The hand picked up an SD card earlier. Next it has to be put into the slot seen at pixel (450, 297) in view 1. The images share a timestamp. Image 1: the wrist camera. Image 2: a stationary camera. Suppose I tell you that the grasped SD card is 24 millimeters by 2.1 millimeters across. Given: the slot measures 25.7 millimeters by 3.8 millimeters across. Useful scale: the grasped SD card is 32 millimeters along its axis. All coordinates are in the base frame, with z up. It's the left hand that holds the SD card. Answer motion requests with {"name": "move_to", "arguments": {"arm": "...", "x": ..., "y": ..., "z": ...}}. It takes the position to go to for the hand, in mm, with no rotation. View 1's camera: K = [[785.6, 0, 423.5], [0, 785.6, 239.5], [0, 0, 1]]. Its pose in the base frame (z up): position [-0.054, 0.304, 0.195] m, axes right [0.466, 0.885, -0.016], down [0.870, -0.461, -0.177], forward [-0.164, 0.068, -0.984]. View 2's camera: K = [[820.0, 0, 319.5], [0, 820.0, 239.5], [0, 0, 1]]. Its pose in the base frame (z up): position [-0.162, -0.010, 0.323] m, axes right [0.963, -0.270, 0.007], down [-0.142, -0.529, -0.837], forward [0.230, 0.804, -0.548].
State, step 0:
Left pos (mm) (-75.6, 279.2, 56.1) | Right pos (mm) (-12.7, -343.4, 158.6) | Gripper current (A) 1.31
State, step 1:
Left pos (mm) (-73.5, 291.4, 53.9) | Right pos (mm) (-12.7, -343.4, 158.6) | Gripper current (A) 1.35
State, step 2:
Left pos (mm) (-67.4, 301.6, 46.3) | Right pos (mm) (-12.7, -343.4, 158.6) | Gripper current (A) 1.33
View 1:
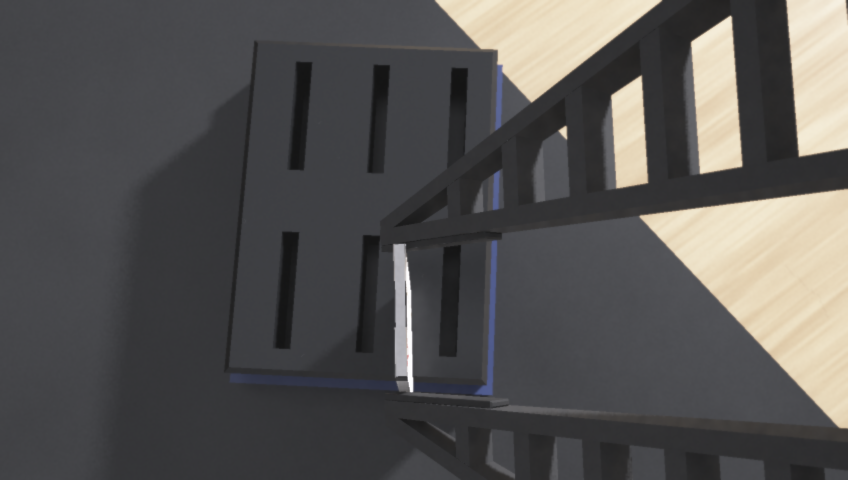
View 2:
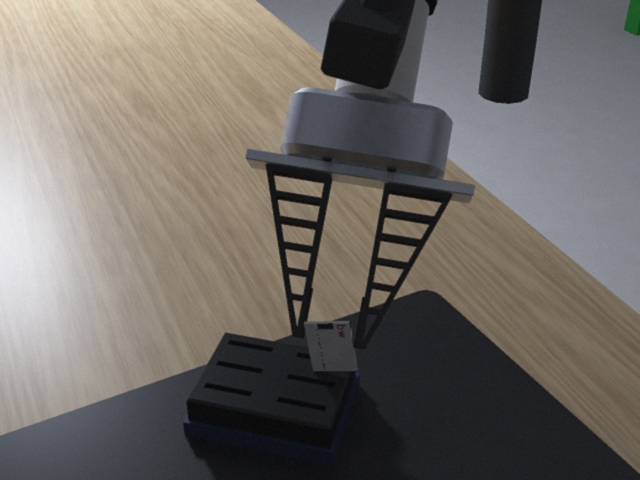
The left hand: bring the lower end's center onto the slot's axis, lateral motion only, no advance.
{"name": "move_to", "arguments": {"arm": "left", "x": -72.4, "y": 314.8, "z": 46.3}}

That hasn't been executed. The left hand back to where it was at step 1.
{"name": "move_to", "arguments": {"arm": "left", "x": -73.5, "y": 291.4, "z": 53.9}}
